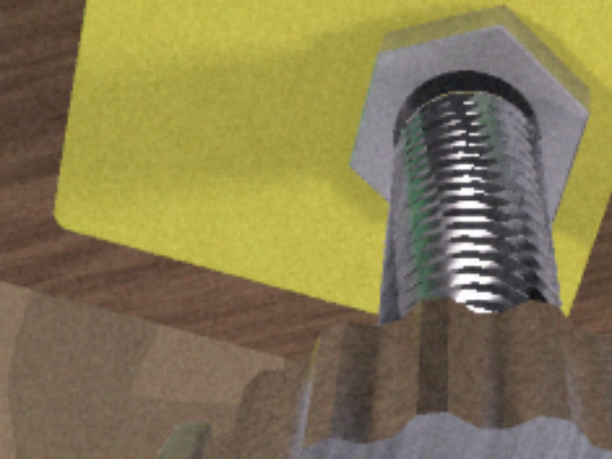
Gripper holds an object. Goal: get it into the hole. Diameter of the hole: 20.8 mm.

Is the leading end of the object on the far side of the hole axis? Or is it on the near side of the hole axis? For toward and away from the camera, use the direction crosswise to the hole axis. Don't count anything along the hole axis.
Near side
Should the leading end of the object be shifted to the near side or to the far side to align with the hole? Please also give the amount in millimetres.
Far side, 2 mm
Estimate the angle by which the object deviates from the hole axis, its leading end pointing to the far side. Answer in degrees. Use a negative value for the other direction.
-2
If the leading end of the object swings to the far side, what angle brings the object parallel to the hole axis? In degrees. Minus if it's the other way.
2
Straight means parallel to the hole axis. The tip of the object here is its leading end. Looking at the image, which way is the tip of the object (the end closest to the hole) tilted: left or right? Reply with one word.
left
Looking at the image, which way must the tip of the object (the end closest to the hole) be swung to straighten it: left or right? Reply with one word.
right
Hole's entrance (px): (467, 140)
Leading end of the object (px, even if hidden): (467, 155)
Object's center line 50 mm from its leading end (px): (471, 368)
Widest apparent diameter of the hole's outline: 148 px
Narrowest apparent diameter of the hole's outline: 136 px
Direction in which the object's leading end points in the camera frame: [0.01, -0.45, 0.89]
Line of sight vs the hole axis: 22 degrees
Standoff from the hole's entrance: 9 mm
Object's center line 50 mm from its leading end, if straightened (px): (433, 347)
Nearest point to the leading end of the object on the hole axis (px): (462, 165)
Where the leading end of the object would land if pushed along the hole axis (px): (472, 130)
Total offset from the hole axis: 2 mm
